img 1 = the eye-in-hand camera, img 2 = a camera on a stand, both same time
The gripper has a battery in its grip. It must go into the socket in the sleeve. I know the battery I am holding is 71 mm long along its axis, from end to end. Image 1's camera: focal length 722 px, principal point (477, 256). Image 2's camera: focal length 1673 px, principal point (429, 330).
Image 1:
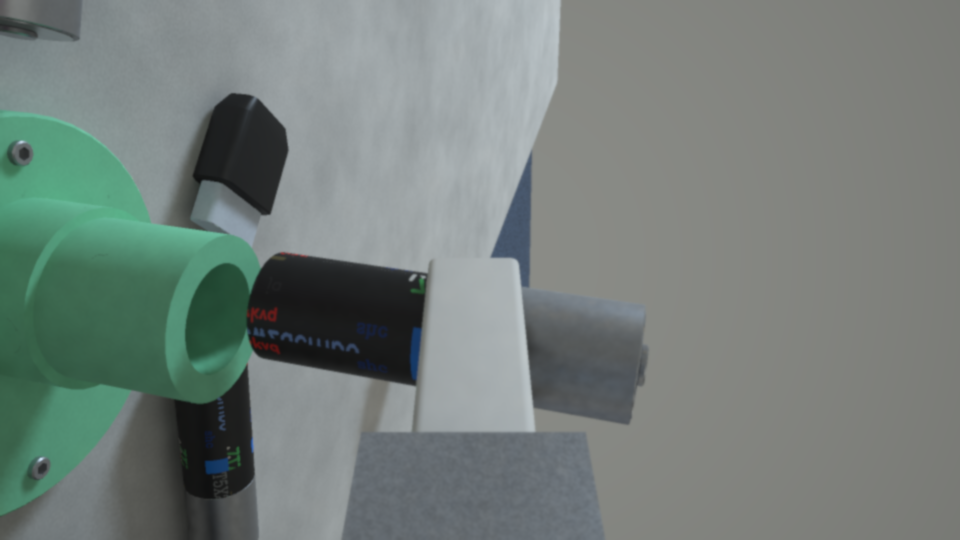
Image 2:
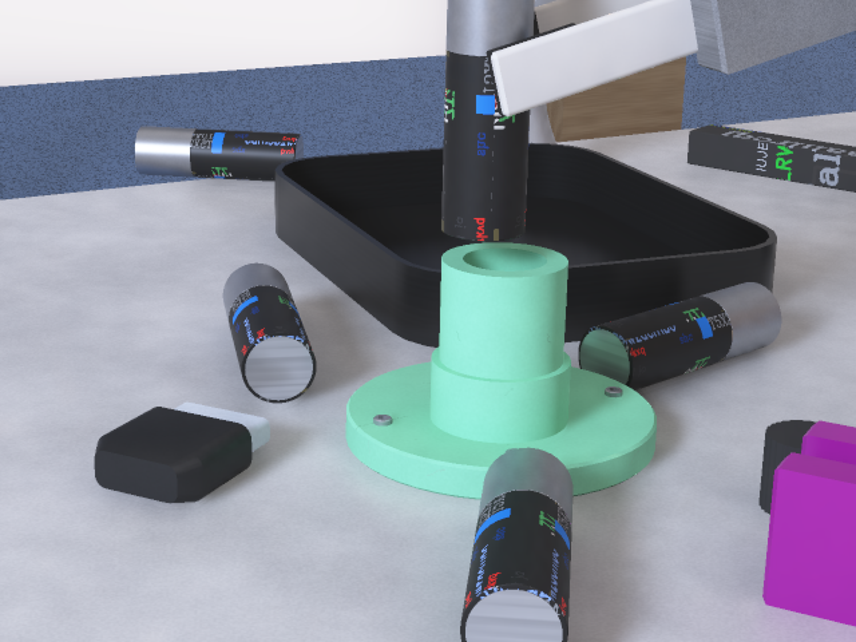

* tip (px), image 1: (274, 305)
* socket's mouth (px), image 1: (220, 318)
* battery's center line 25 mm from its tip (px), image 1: (395, 324)
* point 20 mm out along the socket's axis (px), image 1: (316, 335)
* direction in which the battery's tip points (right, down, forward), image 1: [-0.97, -0.13, 0.21]
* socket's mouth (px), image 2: (504, 259)
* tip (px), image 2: (483, 231)
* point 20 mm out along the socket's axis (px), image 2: (507, 182)
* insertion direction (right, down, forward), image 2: [-0.02, 0.95, 0.32]
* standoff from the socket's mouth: 8.0 mm
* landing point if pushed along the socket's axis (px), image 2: (482, 261)
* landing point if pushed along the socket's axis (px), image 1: (237, 299)

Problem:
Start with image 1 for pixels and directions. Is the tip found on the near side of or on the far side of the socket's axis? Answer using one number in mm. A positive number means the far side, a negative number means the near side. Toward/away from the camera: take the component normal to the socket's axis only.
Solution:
+4.8

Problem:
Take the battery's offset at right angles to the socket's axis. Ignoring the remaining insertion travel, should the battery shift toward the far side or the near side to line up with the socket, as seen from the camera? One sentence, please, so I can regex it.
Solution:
It should shift toward the near side.

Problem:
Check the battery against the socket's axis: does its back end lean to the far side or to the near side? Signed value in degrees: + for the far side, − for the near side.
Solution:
0

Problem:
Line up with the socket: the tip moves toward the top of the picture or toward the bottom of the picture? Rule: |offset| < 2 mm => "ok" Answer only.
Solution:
down

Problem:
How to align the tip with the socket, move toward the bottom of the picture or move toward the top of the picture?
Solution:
down
